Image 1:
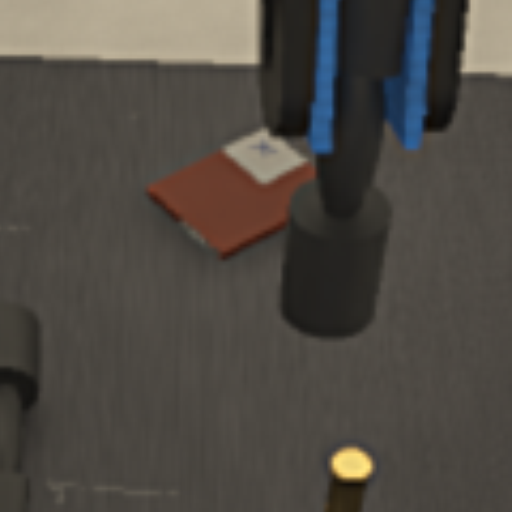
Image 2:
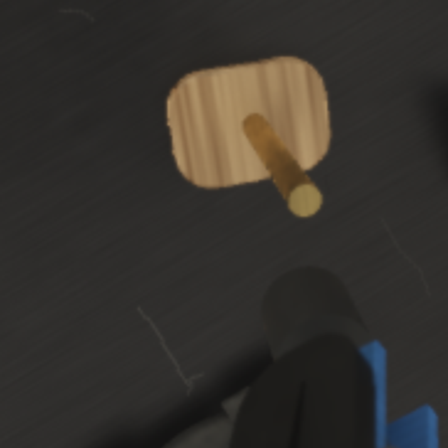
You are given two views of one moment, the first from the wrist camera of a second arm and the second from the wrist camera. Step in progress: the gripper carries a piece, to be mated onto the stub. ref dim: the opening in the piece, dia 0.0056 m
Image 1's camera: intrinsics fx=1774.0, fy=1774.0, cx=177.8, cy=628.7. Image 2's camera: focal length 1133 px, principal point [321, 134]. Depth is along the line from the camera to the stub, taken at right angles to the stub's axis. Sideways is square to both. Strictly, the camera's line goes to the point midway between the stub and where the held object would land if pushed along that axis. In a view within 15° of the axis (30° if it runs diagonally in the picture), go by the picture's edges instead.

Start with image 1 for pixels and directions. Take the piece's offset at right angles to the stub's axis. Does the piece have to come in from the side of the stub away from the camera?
Yes
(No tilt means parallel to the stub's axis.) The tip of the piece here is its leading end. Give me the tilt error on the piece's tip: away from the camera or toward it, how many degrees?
Toward the camera, 2°
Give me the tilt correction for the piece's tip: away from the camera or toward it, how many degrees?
Away from the camera, 2°
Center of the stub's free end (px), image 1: [351, 464]
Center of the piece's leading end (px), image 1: [326, 307]
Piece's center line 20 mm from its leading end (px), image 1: [343, 185]
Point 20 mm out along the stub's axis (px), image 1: [370, 364]
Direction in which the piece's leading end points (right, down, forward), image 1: [-0.04, 0.61, 0.79]
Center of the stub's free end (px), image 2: [305, 200]
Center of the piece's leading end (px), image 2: [305, 308]
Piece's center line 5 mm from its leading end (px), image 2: [311, 322]
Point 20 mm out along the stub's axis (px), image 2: [333, 242]
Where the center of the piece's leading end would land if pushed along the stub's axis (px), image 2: [278, 255]
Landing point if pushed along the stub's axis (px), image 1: [309, 419]
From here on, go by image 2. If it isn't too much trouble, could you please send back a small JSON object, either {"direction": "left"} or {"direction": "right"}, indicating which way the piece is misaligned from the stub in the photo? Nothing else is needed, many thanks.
{"direction": "left"}
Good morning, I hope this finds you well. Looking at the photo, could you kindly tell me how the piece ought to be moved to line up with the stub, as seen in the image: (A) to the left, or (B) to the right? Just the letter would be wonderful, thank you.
B
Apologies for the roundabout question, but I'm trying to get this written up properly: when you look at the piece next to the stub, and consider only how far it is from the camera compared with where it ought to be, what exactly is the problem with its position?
It's too far from the camera
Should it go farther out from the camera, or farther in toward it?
Farther in toward the camera, 5.6 mm.
